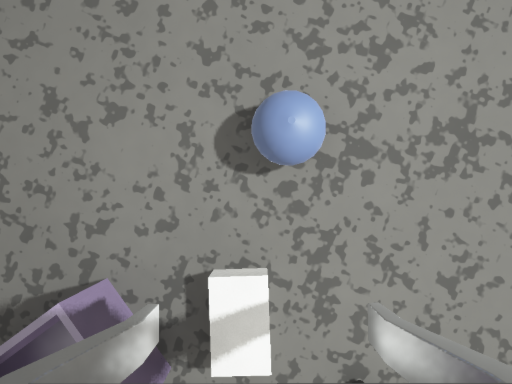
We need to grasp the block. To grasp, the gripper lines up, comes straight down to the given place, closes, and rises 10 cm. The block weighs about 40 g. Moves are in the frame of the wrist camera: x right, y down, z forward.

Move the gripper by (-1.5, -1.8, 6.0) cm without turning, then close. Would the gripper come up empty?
Yes
